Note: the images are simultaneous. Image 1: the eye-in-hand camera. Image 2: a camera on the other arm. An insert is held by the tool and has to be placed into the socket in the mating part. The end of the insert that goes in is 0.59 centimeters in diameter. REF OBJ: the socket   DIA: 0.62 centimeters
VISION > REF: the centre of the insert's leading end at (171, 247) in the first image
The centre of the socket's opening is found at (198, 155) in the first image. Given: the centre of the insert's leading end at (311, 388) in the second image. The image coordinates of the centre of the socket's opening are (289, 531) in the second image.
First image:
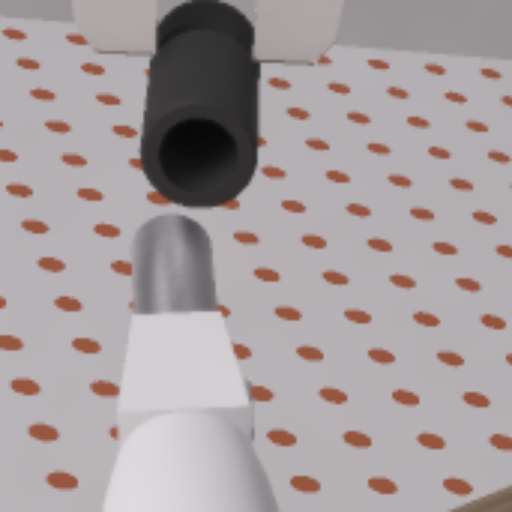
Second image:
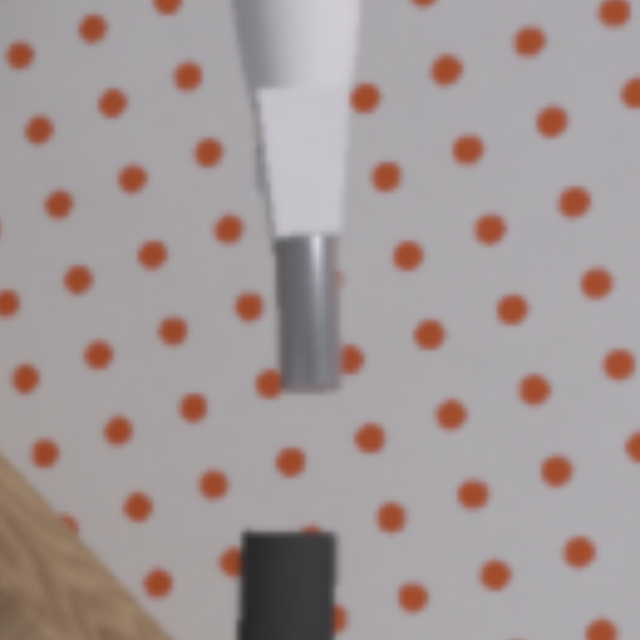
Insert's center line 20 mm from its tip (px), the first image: (182, 403)
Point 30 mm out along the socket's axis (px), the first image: (186, 331)
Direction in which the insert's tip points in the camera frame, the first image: [-0.09, -0.65, 0.75]
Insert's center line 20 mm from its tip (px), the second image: (303, 181)
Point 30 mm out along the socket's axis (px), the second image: (301, 212)
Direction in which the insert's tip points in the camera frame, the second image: [0.03, 1.00, -0.05]
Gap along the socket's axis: 13.7 mm
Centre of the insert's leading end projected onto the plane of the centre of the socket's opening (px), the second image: (306, 532)
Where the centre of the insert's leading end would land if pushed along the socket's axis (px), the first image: (177, 172)

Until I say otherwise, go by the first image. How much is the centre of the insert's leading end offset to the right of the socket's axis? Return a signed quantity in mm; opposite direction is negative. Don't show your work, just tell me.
-1.5

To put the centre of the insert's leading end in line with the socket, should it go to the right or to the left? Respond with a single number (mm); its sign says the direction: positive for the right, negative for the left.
1.5

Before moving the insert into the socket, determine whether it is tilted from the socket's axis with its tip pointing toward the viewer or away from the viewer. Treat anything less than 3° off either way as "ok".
Toward

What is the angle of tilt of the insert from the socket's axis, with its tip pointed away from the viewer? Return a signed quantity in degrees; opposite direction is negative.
-6

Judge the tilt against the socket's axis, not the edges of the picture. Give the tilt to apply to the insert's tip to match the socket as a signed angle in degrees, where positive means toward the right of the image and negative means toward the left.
+5°

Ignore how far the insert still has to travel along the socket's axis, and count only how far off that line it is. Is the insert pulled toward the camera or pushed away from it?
pushed
